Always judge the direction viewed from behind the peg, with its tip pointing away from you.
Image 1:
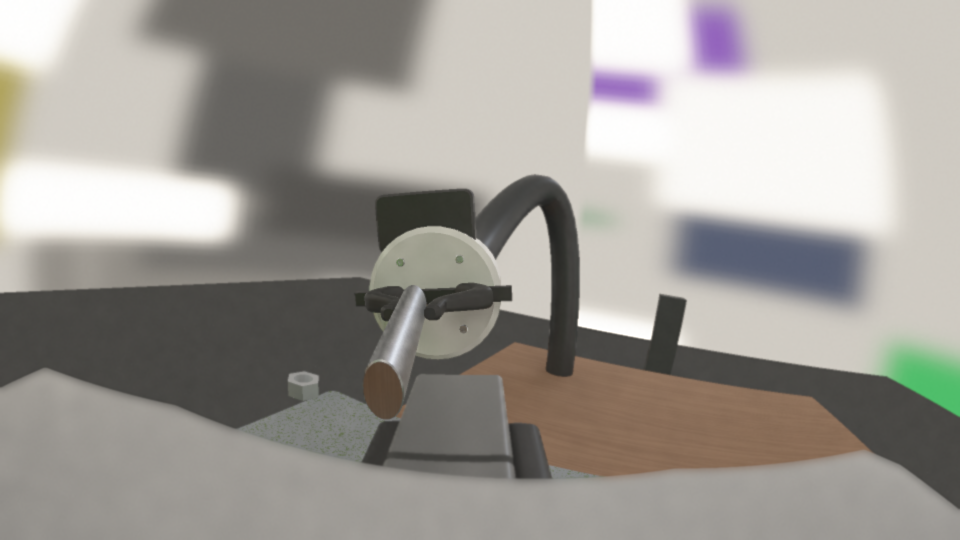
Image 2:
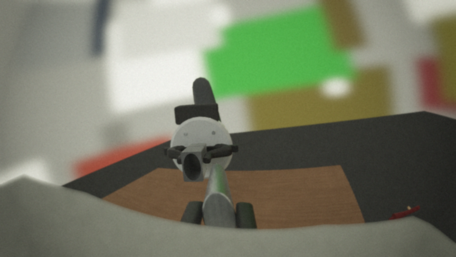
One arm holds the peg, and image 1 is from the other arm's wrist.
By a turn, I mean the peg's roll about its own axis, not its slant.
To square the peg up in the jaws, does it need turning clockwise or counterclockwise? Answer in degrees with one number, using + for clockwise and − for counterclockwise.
9
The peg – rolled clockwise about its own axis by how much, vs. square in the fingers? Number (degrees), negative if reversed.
-9
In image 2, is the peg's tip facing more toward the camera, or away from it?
away
